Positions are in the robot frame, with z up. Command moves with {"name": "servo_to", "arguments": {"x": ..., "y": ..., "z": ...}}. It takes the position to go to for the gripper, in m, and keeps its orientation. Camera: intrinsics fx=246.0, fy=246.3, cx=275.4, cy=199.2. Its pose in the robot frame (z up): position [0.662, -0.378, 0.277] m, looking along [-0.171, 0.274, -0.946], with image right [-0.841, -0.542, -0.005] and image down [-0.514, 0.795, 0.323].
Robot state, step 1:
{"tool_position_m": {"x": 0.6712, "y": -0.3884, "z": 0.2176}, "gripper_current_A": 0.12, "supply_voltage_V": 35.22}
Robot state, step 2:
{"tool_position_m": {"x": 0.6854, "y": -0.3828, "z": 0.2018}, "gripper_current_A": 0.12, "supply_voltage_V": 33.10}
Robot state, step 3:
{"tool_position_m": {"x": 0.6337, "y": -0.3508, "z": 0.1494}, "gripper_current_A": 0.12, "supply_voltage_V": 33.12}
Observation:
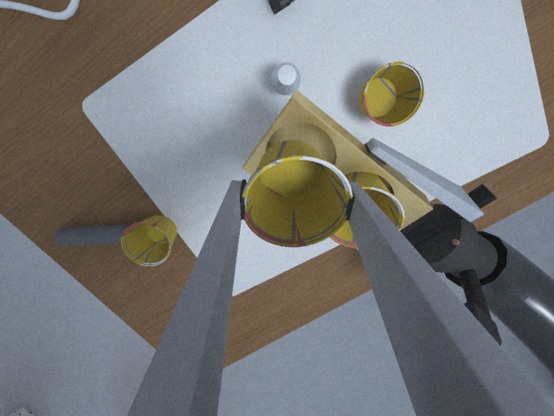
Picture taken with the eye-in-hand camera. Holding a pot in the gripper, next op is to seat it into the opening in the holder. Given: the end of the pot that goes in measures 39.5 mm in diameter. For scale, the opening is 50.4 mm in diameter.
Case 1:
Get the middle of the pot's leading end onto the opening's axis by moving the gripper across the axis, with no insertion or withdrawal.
{"name": "servo_to", "arguments": {"x": 0.6292, "y": -0.3490, "z": 0.1488}}

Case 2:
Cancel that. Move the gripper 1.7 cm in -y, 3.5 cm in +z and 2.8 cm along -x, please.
{"name": "servo_to", "arguments": {"x": 0.6057, "y": -0.3678, "z": 0.1844}}

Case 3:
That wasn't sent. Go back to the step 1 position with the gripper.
{"name": "servo_to", "arguments": {"x": 0.6712, "y": -0.3884, "z": 0.2176}}
